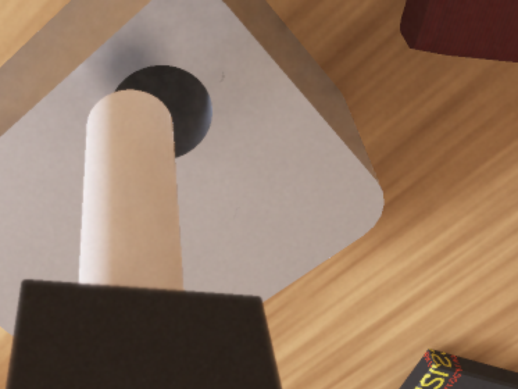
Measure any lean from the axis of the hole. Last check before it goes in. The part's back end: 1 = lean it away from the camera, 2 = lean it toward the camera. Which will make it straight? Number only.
2

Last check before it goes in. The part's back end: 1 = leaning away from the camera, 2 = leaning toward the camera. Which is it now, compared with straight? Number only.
1

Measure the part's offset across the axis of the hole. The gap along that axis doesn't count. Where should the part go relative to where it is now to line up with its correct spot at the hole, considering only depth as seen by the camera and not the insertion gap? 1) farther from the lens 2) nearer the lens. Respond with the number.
1

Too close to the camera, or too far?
Too close.

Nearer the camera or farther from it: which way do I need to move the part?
Farther from it.

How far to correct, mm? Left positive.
-4.3 mm

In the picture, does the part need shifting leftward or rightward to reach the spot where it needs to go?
It needs shifting rightward.
